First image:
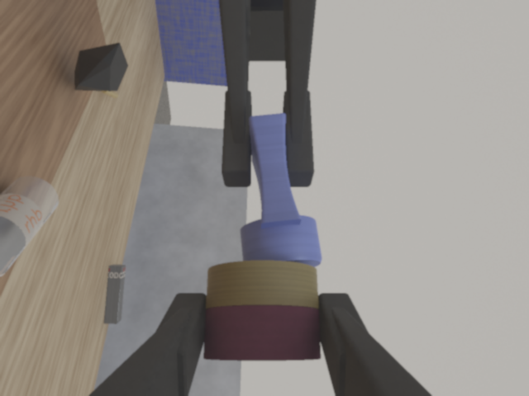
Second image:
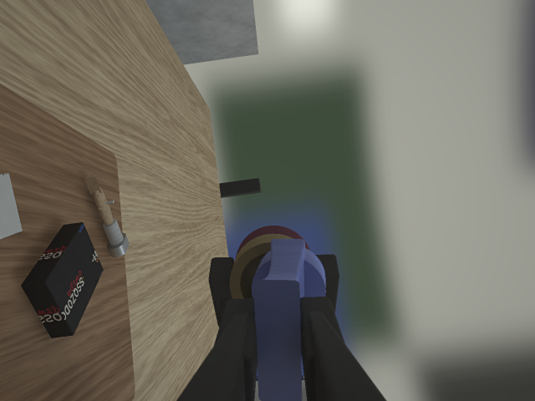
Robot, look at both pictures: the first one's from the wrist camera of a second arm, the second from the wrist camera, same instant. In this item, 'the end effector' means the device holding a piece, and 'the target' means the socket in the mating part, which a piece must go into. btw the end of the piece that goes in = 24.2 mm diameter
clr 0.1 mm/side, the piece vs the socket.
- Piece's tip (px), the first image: (283, 268)
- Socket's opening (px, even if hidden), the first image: (262, 271)
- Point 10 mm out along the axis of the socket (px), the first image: (262, 238)
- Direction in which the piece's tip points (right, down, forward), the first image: [0.11, 0.93, -0.34]
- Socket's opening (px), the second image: (273, 284)
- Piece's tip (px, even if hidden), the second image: (291, 276)
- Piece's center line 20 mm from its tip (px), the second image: (286, 300)
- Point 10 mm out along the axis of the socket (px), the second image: (273, 296)
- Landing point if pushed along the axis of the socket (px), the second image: (291, 274)
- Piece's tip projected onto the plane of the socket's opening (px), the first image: (283, 273)

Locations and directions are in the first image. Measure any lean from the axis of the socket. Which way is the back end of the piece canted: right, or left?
It's canted left.

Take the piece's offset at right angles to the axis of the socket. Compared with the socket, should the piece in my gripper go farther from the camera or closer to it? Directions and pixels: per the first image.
It should go closer to the camera.

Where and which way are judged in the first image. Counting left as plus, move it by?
6.3 mm

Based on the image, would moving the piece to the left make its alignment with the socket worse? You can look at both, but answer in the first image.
No
